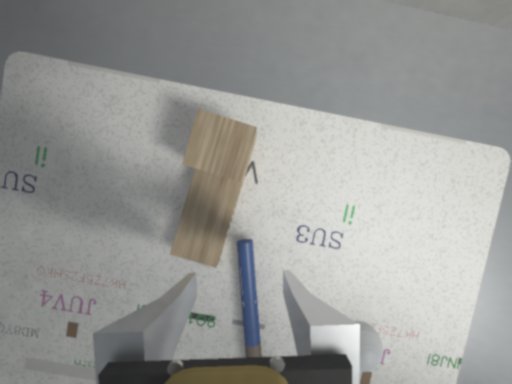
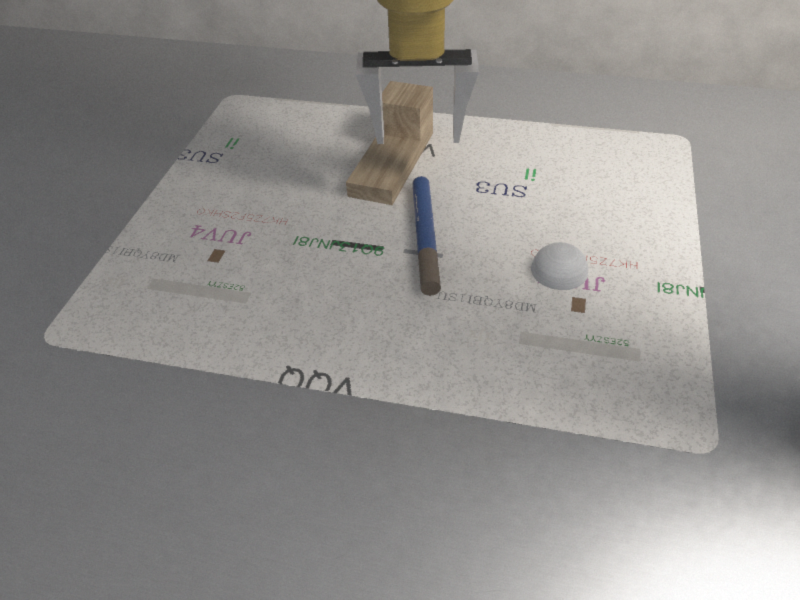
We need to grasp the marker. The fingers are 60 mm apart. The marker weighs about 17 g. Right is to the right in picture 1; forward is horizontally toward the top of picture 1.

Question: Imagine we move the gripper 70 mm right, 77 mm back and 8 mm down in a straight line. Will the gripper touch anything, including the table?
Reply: No
